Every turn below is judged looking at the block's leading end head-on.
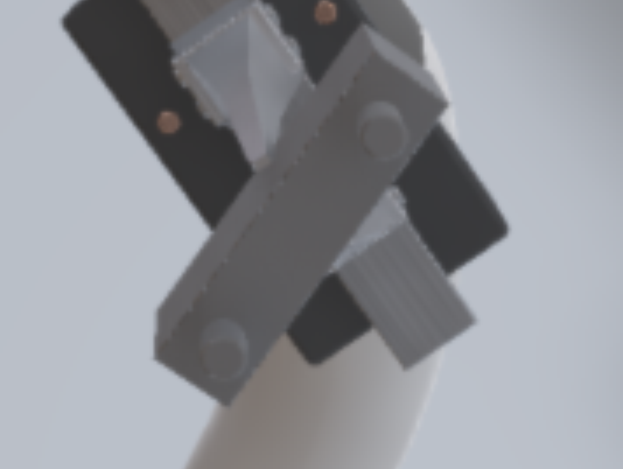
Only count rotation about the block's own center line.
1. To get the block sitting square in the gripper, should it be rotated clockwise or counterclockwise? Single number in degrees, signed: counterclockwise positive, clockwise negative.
-19
